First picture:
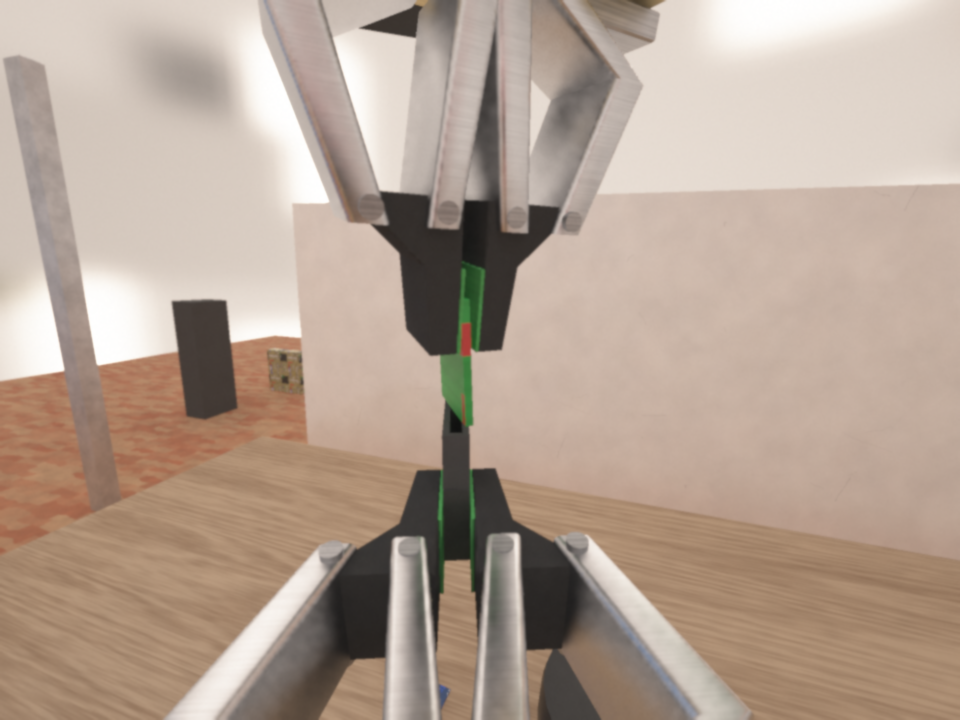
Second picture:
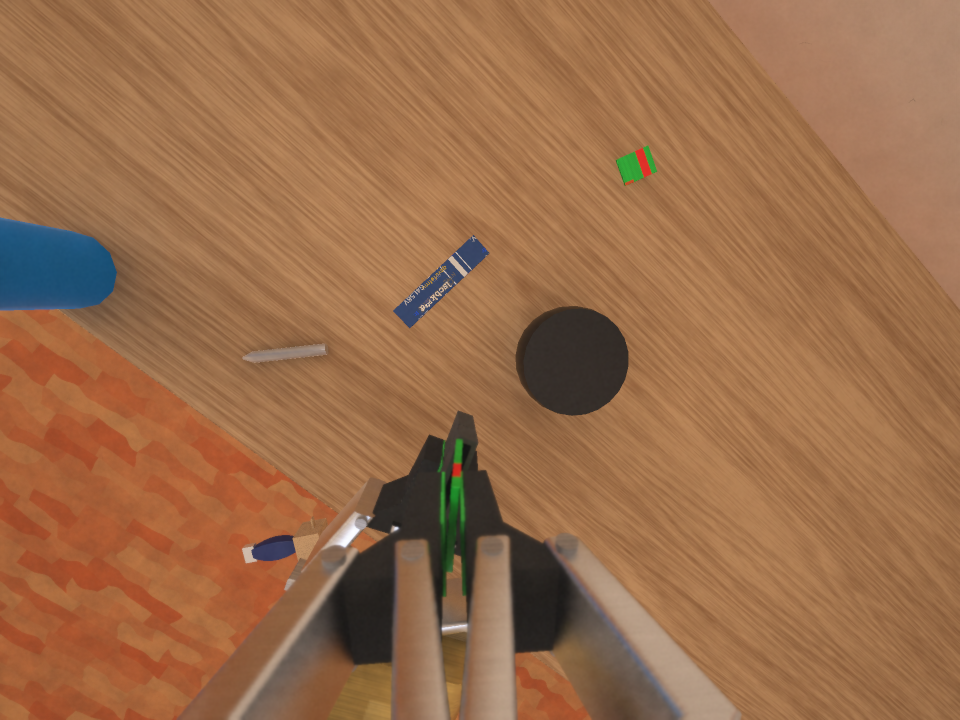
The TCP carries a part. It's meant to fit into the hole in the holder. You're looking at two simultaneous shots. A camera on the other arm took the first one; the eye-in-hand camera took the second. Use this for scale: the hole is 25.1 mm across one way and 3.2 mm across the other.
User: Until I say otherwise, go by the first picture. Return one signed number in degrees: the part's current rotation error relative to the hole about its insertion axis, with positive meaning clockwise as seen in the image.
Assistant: -16

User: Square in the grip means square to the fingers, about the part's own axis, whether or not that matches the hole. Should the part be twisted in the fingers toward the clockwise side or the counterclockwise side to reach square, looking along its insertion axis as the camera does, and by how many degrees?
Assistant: the counterclockwise side, 5 degrees

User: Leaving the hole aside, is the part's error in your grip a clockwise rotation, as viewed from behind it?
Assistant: Yes

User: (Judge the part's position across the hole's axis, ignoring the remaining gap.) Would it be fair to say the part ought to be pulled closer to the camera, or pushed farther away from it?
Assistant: pulled

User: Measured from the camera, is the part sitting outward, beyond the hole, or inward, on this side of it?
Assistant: Outward

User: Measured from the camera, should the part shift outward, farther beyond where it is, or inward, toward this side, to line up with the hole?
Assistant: Inward

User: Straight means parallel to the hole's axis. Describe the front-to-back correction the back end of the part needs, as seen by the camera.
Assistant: Leaning away from the camera

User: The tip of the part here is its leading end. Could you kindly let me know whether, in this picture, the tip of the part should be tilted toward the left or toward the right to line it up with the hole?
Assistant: The tip should be tilted toward the left.
